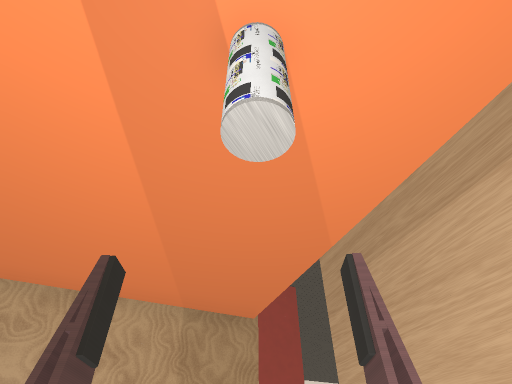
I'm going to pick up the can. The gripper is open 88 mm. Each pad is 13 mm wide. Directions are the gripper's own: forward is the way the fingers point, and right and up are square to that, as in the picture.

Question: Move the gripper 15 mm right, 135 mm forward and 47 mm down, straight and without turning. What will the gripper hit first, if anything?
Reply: Nothing

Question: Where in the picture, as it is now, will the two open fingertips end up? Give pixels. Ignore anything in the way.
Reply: (206, 142) and (317, 141)

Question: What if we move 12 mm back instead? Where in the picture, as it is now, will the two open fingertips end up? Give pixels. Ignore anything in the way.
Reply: (112, 292) and (348, 290)

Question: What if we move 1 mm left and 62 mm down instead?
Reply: (156, 322) and (319, 321)

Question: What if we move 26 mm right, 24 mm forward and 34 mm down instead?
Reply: (204, 255) and (371, 254)

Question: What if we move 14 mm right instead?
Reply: (157, 263) and (379, 261)

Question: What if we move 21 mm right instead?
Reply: (174, 263) and (395, 261)

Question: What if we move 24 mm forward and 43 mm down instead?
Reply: (158, 264) and (319, 263)

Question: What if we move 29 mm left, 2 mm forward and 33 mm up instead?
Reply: (2, 209) and (272, 206)
